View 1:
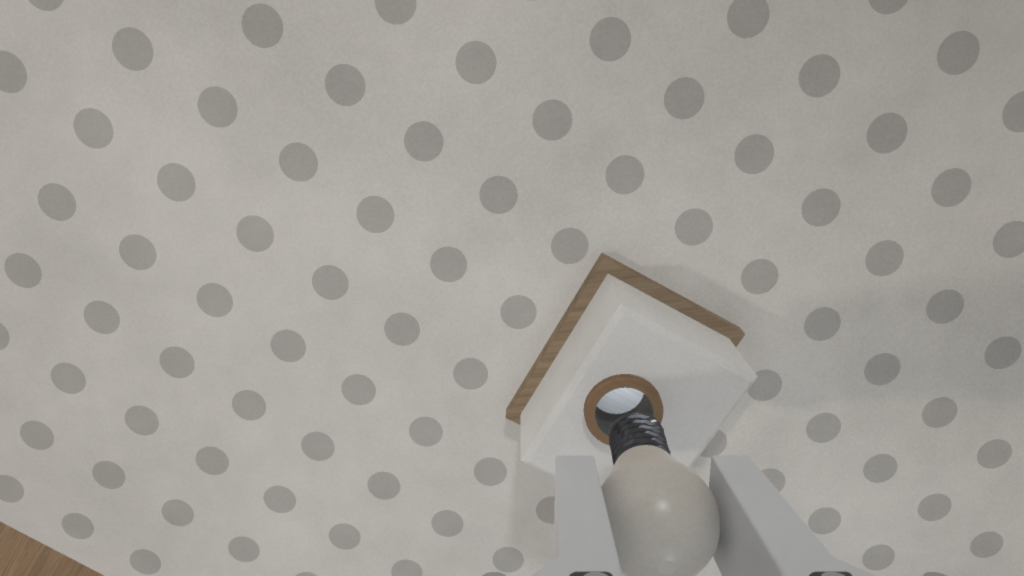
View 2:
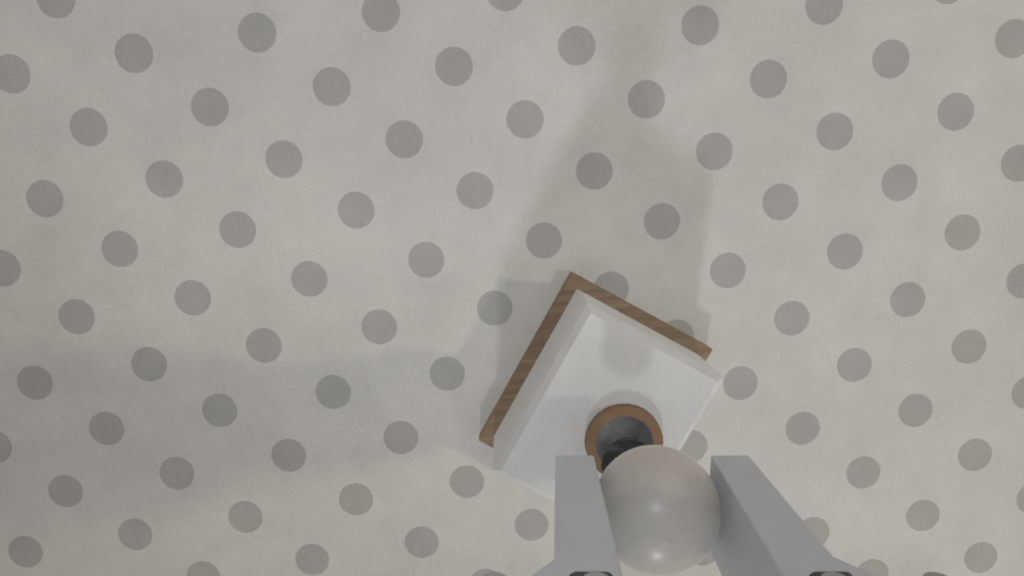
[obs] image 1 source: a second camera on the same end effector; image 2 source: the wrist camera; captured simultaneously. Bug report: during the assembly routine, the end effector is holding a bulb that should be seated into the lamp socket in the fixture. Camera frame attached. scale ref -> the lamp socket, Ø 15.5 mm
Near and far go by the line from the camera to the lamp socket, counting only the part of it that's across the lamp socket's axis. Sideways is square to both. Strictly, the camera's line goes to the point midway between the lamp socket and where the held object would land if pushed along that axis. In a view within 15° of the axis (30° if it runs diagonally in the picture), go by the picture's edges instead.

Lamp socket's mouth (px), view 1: [624, 413]
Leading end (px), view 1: [635, 433]
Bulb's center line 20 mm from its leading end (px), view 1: [648, 487]
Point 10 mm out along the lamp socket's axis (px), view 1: [629, 433]
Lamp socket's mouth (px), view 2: [624, 443]
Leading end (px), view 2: [627, 463]
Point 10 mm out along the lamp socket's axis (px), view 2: [631, 458]
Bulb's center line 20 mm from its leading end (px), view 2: [645, 491]
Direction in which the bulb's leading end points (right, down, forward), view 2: [-0.03, -0.06, 1.00]
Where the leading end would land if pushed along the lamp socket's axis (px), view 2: [620, 446]
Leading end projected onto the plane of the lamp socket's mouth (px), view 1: [628, 411]
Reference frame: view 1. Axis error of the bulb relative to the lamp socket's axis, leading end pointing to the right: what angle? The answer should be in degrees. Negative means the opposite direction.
2
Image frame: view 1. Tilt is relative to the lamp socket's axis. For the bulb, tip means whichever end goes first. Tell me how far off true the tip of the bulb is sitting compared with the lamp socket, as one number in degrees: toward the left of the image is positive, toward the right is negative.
-2°
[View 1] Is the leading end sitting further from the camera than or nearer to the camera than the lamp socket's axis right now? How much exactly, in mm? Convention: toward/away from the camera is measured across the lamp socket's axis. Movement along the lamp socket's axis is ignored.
0.4 mm nearer
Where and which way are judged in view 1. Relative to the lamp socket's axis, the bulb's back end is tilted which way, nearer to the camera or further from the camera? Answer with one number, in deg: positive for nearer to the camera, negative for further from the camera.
-5
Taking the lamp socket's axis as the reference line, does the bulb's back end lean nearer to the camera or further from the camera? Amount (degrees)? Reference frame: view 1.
5 degrees further
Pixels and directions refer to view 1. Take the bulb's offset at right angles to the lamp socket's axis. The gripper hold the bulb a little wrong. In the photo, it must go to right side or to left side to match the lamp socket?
Left side
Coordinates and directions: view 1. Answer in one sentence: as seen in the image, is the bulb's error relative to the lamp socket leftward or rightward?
Its error is rightward.
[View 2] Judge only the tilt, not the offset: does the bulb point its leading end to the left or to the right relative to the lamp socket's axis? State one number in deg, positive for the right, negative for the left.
-3
